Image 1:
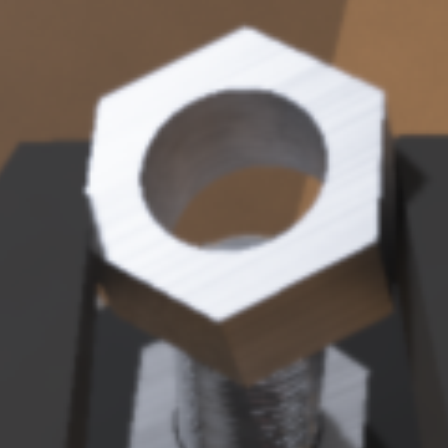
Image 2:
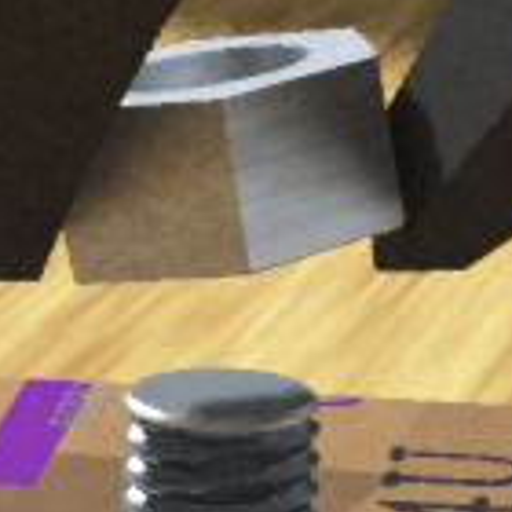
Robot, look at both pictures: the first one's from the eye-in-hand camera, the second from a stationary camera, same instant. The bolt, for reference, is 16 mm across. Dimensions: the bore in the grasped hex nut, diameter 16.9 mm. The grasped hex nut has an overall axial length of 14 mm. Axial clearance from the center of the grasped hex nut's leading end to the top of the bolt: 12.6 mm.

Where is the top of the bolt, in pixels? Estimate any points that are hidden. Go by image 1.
[250, 303]
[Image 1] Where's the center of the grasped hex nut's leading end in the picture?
[259, 243]
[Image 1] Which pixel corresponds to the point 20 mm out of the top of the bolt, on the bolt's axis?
[252, 212]
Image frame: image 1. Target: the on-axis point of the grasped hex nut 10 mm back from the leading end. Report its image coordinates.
[240, 188]
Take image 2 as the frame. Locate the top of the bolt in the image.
[222, 392]
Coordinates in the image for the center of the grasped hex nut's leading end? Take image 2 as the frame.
[232, 237]
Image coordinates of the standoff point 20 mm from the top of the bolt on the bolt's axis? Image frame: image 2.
[227, 147]
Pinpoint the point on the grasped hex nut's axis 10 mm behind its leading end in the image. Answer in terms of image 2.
[211, 113]
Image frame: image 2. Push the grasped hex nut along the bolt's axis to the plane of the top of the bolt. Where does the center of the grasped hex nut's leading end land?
[229, 390]
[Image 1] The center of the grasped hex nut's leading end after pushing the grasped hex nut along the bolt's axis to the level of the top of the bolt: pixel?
[257, 299]
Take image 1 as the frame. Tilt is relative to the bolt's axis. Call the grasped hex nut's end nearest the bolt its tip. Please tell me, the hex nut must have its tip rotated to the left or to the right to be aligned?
To the left.
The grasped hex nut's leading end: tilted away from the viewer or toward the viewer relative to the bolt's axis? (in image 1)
Toward
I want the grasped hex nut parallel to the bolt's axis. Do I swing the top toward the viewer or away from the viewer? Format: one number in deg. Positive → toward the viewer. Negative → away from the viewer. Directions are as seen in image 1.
+3
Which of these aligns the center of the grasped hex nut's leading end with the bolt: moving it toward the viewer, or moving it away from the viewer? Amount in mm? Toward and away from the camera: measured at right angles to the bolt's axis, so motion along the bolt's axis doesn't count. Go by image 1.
1 mm toward
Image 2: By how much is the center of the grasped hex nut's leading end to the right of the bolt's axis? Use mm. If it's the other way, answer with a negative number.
+1
